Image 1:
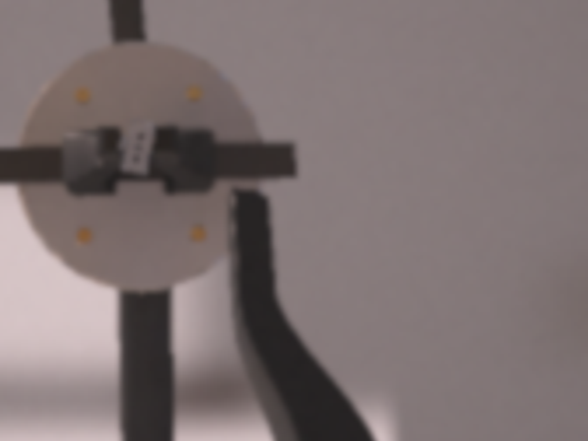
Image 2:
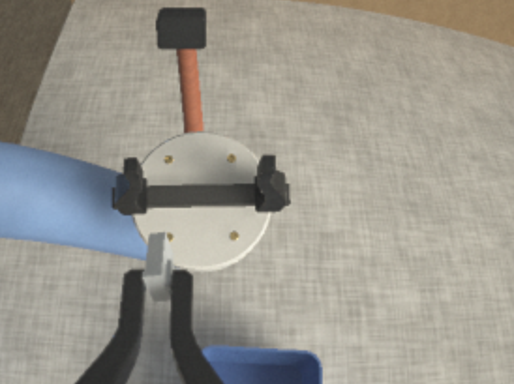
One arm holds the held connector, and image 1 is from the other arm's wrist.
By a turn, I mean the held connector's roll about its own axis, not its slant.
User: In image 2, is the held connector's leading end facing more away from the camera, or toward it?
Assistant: away
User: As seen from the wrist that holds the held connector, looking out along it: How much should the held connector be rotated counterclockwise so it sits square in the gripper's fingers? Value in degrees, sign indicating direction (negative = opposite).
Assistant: -12
